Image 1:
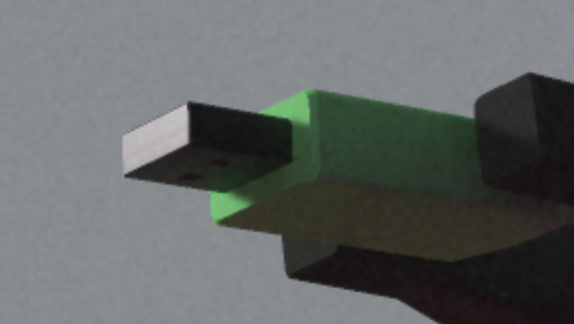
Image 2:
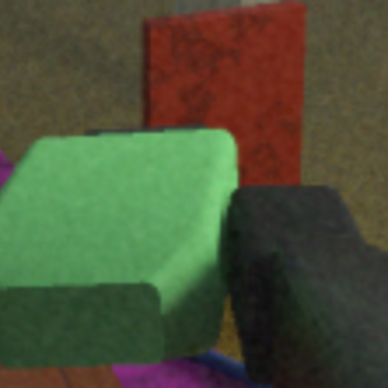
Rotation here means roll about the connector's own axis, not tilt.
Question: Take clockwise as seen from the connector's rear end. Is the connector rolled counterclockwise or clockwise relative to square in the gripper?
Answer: counterclockwise
